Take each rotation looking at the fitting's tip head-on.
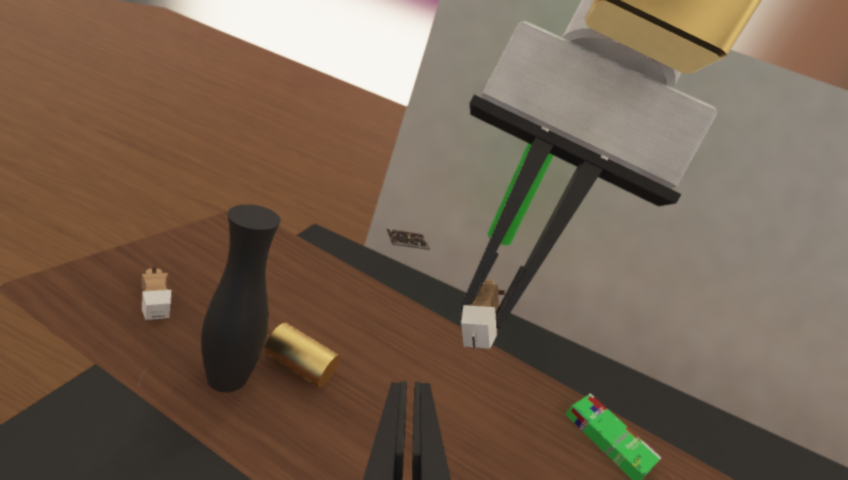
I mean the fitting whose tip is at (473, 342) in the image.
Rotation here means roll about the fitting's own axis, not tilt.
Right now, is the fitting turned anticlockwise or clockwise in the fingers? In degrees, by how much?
Anticlockwise, 28.8°
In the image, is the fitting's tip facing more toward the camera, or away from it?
Toward
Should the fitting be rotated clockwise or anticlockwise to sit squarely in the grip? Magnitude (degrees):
Clockwise, 28.8°
